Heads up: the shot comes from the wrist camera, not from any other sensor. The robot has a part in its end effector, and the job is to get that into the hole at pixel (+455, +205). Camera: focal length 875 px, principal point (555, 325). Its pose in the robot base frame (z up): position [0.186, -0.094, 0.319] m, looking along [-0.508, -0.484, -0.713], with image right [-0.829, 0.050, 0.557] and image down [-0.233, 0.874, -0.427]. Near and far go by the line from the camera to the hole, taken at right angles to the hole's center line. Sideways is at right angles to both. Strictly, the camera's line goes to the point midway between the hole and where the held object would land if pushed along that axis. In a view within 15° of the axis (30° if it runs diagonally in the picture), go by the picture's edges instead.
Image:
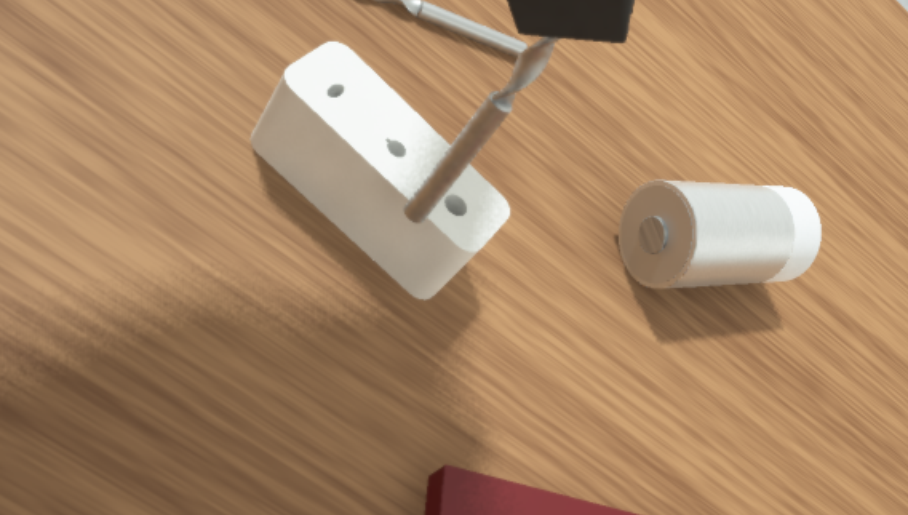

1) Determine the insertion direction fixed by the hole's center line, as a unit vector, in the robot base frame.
[0.00, 0.00, -1.00]
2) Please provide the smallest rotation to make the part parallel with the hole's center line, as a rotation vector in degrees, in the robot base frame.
[-7, 2, 0]
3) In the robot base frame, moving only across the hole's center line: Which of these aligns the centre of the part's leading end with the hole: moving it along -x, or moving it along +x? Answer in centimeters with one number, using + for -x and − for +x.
0.89
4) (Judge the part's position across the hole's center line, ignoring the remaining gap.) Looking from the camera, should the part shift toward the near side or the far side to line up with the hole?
Far side
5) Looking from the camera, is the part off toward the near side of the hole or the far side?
Near side
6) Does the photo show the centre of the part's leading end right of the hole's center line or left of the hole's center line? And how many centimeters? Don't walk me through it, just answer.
left, 0.47 cm
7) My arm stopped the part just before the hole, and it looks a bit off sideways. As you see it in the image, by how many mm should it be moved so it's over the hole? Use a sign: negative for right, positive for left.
-4.7 mm
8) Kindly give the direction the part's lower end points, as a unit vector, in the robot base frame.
[0.03, 0.12, -0.99]
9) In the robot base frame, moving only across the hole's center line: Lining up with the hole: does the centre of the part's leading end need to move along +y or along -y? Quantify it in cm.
-y, 0.58 cm
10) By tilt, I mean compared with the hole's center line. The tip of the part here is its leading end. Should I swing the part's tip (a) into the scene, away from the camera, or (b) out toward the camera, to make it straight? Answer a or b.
a
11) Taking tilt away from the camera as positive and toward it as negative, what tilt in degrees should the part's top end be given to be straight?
-7°
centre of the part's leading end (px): (413, 215)
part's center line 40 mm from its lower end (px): (535, 57)
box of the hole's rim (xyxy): [444, 194, 467, 216]
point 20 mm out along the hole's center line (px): (510, 145)
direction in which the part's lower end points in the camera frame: [-0.57, 0.52, 0.63]
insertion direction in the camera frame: [-0.56, 0.43, 0.71]
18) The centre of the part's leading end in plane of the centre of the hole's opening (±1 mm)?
yes
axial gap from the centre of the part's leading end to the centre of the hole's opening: 0.04 cm
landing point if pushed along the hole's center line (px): (412, 216)
